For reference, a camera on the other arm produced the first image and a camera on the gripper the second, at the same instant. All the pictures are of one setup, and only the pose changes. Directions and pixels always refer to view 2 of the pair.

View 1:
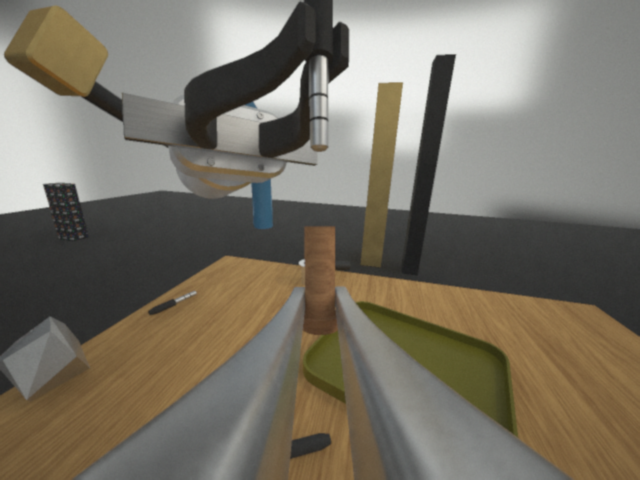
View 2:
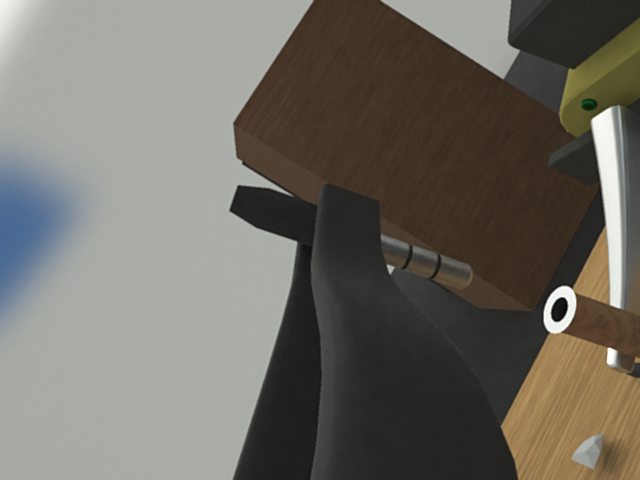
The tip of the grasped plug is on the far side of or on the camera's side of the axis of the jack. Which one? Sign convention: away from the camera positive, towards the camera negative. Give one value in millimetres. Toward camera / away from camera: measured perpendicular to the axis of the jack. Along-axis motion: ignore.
0.2
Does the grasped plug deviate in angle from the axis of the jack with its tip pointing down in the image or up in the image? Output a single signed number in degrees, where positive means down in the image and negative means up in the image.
0.1
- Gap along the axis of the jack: 26.1 mm

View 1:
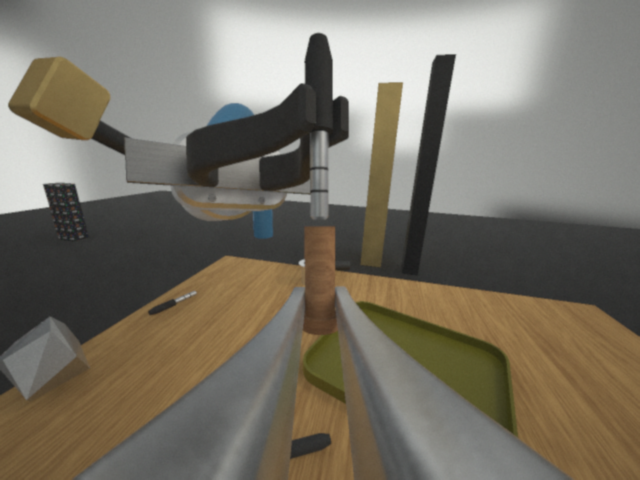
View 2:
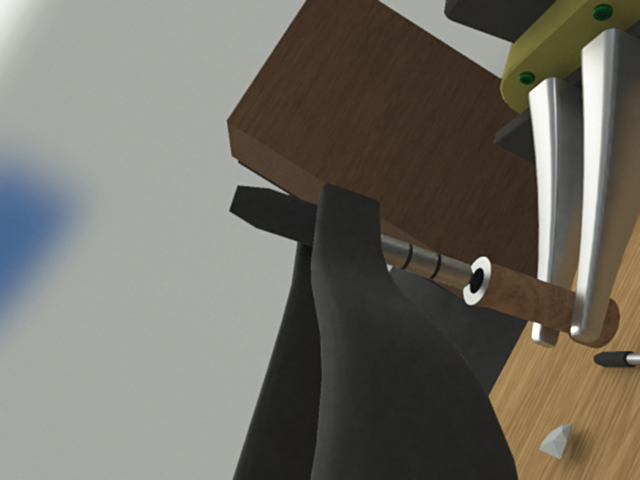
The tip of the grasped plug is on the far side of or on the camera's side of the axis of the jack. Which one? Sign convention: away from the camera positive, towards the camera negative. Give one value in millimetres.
0.0
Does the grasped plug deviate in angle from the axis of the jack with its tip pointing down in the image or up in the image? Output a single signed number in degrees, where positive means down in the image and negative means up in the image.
0.0
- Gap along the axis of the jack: 2.5 mm

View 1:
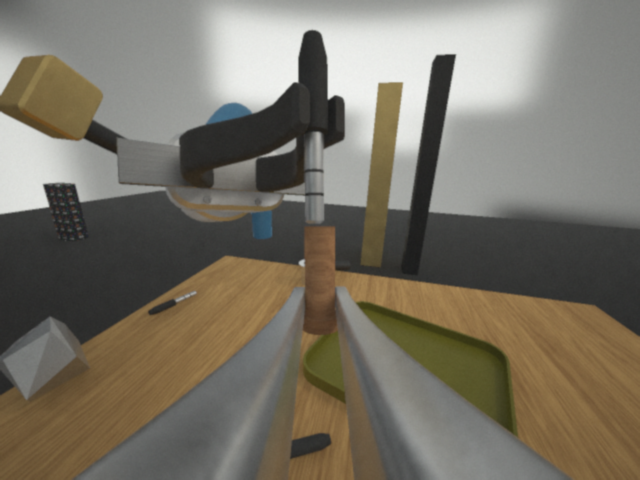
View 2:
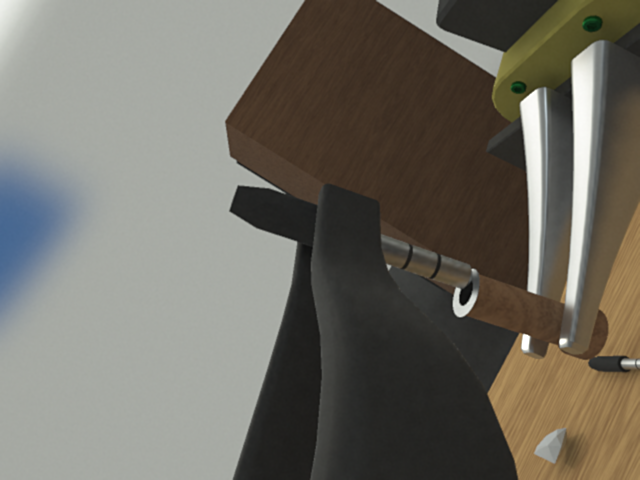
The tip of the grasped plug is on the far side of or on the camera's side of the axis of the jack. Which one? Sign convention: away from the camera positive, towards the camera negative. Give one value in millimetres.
-0.4
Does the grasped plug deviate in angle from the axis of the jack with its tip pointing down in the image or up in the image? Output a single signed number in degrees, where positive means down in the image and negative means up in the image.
0.0
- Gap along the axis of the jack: 1.0 mm

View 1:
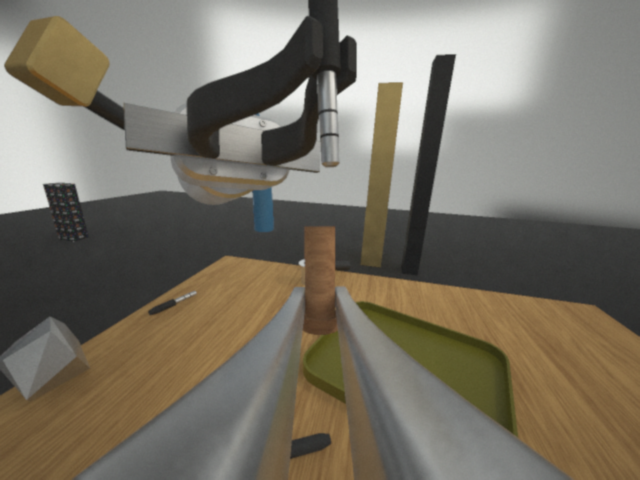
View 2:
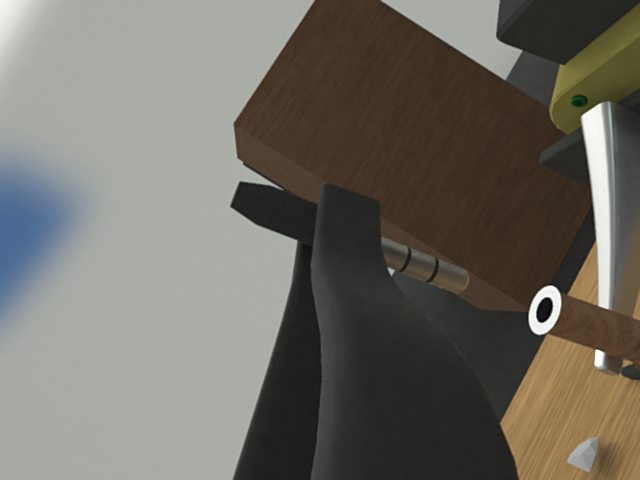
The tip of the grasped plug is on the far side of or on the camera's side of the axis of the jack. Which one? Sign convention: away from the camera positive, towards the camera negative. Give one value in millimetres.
4.2
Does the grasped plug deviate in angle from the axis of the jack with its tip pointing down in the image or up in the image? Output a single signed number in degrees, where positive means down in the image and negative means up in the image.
2.3
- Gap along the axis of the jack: 20.4 mm

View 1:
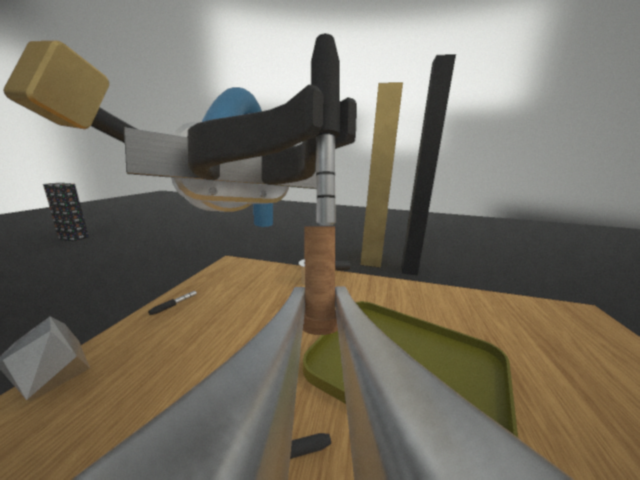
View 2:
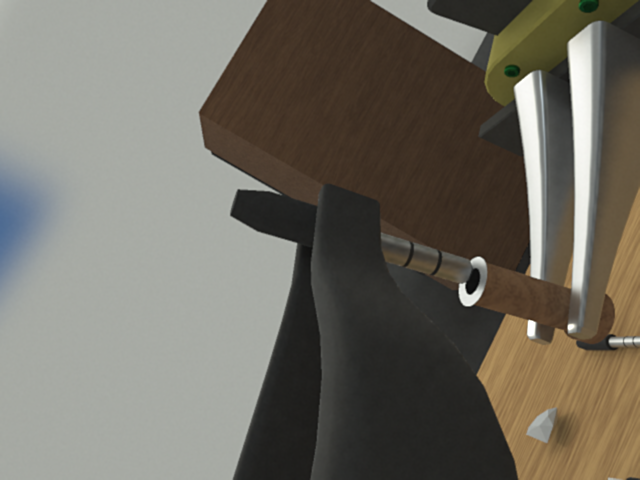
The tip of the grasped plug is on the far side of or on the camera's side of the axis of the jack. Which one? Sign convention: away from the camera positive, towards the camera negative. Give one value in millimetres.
2.9
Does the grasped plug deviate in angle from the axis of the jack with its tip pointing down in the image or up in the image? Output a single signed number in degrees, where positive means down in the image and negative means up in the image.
0.0
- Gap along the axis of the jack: 0.4 mm

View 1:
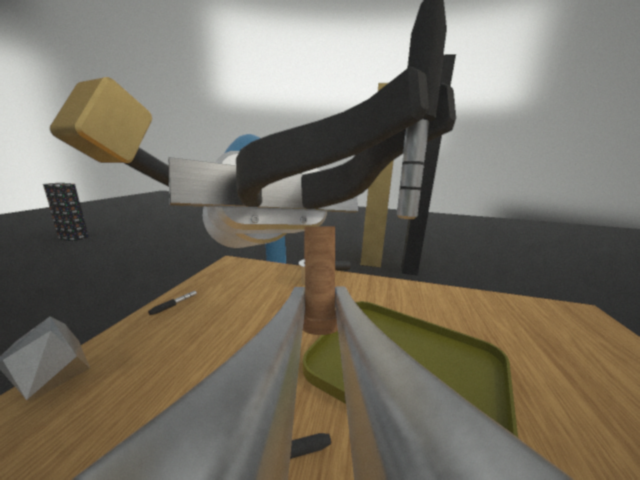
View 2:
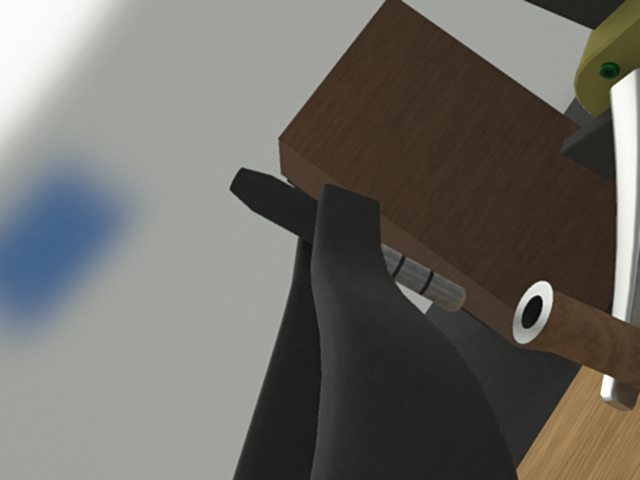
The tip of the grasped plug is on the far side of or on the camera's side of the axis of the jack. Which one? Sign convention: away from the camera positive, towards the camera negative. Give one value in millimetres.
28.5
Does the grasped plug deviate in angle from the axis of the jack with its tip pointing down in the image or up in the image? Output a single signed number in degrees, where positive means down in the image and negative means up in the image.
5.4
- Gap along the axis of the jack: 2.5 mm
